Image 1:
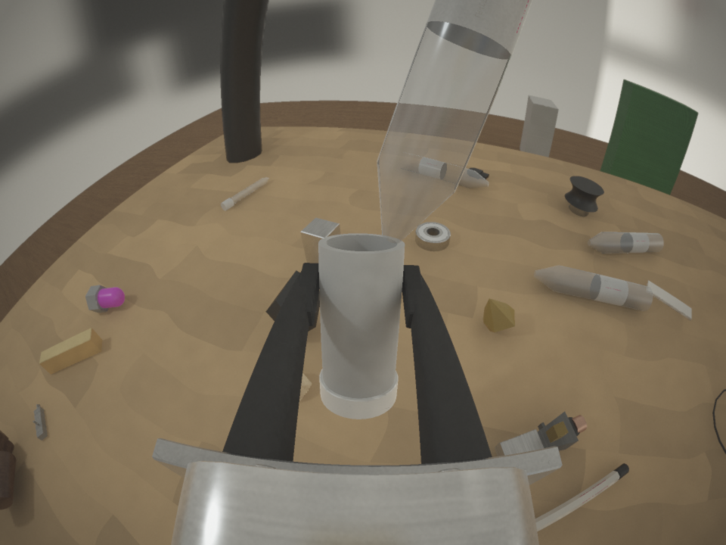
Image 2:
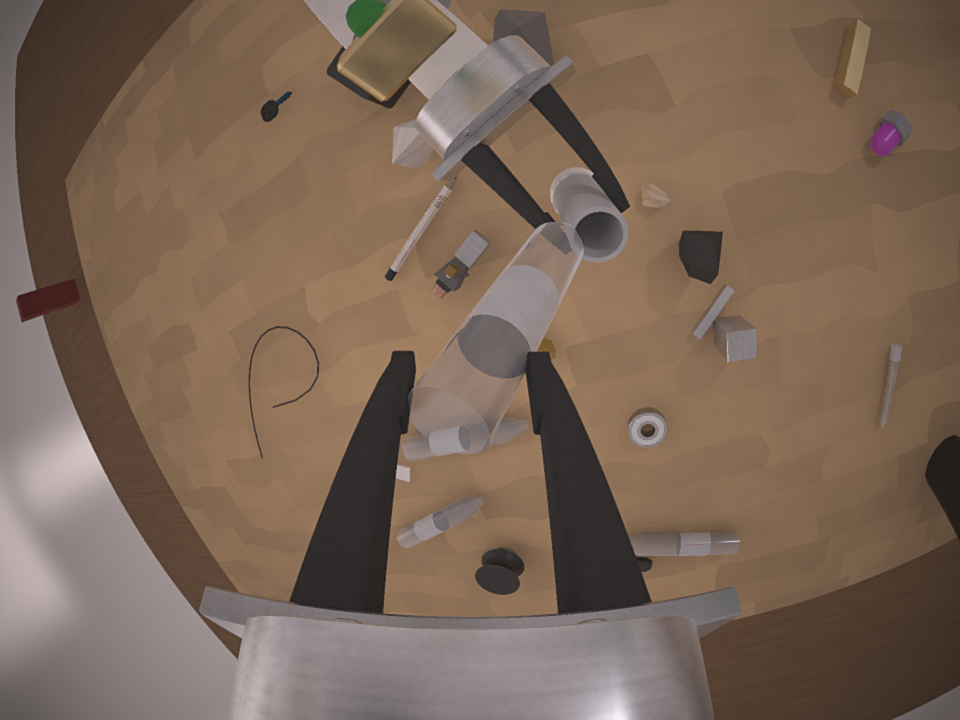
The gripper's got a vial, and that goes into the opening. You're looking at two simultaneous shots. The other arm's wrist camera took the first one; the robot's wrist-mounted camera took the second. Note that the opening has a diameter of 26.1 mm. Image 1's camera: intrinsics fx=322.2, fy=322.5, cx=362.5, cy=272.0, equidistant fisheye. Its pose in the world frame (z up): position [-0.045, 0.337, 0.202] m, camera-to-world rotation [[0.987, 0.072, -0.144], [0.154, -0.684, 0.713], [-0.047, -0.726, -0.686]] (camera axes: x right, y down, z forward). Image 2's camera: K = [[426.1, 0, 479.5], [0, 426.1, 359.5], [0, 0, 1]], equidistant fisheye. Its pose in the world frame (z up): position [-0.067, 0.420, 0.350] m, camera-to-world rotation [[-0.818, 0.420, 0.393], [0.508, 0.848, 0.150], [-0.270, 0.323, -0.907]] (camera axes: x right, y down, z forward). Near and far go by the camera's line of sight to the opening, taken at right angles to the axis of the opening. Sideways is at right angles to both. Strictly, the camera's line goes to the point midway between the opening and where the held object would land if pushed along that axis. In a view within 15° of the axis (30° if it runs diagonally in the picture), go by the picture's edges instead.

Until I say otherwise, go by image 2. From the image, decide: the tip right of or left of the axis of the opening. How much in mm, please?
left, 13.0 mm
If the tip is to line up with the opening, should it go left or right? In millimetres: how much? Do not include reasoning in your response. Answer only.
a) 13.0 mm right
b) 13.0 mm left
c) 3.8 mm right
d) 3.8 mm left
a
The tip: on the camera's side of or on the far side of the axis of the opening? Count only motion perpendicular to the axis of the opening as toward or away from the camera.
camera's side
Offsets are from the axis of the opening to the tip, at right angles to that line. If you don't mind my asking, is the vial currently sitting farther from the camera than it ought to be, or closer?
closer
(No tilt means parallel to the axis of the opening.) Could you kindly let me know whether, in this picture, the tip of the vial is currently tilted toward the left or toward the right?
The tip is tilted toward the right.
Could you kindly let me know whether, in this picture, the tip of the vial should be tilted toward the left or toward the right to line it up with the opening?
The tip should be tilted toward the left.
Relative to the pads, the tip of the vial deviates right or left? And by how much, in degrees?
right, 24°
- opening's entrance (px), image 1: (361, 242)
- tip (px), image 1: (391, 238)
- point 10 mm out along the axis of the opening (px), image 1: (362, 215)
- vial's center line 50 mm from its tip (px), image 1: (451, 86)
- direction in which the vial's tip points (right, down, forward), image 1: [-0.30, 0.80, 0.52]
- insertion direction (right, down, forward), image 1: [-0.02, 0.95, 0.32]
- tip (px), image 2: (567, 229)
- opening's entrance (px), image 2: (598, 235)
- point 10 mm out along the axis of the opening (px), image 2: (603, 243)
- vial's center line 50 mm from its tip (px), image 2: (538, 276)
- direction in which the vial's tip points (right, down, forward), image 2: [0.40, -0.62, 0.68]
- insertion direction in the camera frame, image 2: [0.03, -0.65, 0.76]
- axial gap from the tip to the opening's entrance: 5.1 mm
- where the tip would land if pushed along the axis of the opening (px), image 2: (566, 225)
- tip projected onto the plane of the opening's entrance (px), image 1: (390, 253)
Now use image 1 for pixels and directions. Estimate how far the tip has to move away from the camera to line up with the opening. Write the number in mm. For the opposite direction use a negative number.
14.7
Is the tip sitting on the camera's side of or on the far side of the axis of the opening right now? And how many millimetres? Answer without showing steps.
camera's side, 14.7 mm
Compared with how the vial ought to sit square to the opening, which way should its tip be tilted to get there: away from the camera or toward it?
Toward it
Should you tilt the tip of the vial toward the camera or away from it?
toward
